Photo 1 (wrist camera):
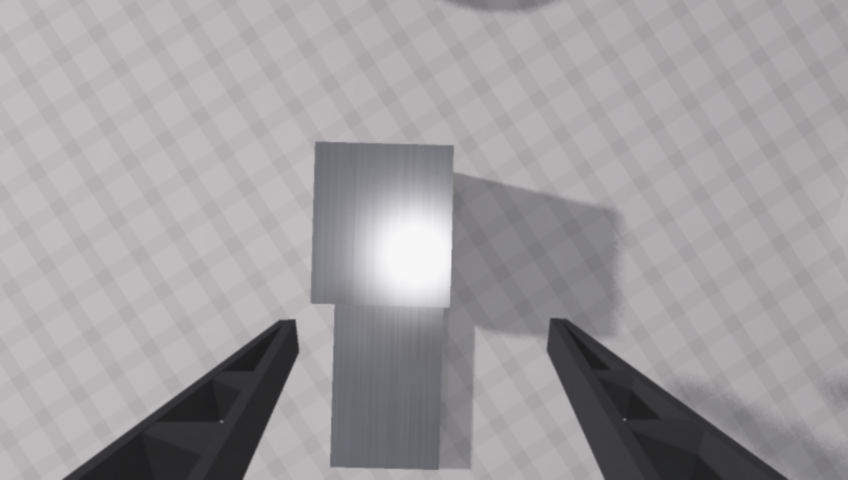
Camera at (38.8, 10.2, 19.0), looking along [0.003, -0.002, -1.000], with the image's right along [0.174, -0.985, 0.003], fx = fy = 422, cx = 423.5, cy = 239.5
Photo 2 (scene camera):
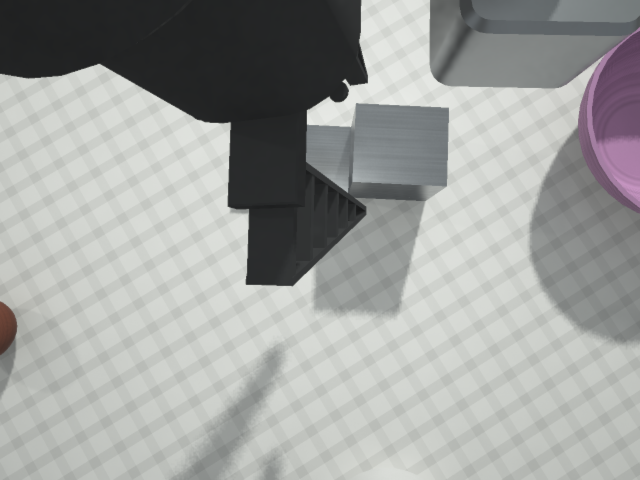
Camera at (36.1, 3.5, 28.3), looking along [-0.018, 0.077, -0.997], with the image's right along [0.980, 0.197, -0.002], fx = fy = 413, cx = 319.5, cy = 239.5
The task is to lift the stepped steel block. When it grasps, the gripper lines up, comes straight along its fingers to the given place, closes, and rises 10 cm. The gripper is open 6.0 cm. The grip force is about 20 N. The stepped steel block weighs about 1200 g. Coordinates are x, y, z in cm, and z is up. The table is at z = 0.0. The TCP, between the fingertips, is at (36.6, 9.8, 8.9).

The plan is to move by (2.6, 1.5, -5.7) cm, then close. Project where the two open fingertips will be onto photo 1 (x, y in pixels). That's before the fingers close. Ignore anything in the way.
(316, 226) and (476, 226)

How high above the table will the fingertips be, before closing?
3.2 cm

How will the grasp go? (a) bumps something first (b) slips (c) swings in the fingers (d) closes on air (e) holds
e

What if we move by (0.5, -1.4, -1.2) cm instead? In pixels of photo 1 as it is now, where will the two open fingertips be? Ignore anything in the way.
(364, 315) and (588, 314)

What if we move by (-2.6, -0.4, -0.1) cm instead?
(297, 443) and (545, 441)
